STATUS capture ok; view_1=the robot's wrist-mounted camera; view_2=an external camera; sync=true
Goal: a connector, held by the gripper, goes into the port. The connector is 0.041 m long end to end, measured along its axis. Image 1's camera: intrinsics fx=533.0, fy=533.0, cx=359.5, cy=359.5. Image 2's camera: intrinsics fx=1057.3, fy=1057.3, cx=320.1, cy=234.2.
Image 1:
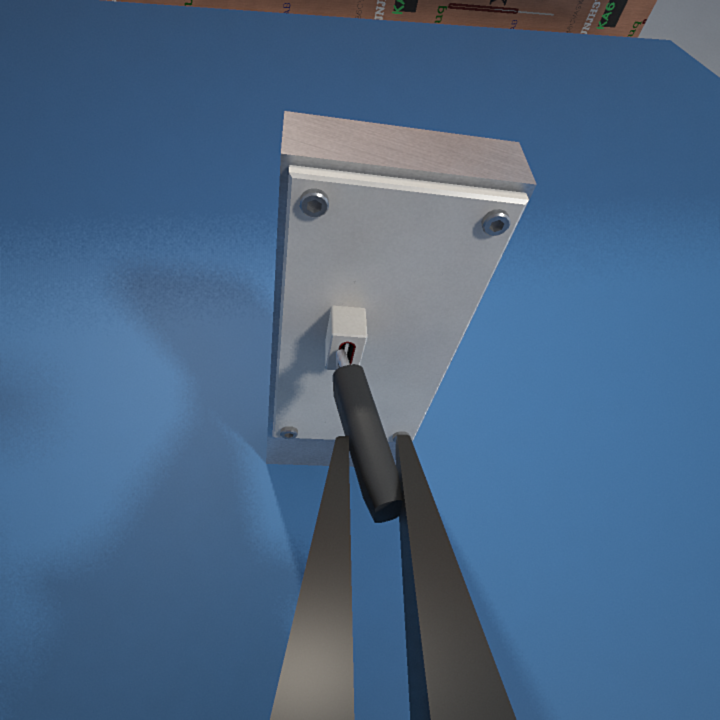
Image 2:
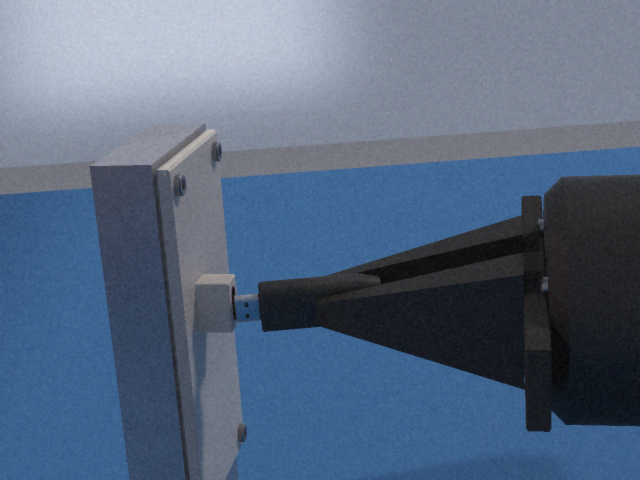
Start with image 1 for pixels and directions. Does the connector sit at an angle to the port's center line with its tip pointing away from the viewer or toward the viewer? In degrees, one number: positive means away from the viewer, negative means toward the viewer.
-1

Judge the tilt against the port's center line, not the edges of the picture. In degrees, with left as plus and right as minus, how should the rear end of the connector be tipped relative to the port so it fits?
+13°

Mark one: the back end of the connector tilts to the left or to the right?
right

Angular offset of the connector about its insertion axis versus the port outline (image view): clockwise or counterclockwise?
counterclockwise

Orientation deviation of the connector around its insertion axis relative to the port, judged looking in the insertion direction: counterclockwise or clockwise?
counterclockwise

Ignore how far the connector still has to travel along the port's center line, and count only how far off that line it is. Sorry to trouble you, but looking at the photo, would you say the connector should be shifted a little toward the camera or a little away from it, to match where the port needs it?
toward

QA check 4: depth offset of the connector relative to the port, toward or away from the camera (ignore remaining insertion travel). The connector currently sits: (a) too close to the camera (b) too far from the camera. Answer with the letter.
b

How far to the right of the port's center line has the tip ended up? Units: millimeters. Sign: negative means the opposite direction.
-1.3
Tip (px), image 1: x=340, y=358
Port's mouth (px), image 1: x=345, y=354
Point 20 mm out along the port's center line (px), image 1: x=348, y=423
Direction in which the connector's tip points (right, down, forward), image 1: [-0.26, -0.78, 0.57]
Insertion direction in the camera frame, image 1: [-0.04, -0.79, 0.61]
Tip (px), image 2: x=235, y=309
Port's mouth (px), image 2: x=234, y=303
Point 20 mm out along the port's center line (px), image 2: x=304, y=303
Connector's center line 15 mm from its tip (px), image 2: x=288, y=304
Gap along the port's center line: 0.4 mm
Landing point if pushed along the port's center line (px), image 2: x=233, y=309
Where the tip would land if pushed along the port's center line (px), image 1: x=340, y=357

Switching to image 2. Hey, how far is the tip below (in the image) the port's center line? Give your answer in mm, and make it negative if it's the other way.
1.8

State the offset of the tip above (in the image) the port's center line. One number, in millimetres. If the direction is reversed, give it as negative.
-1.8
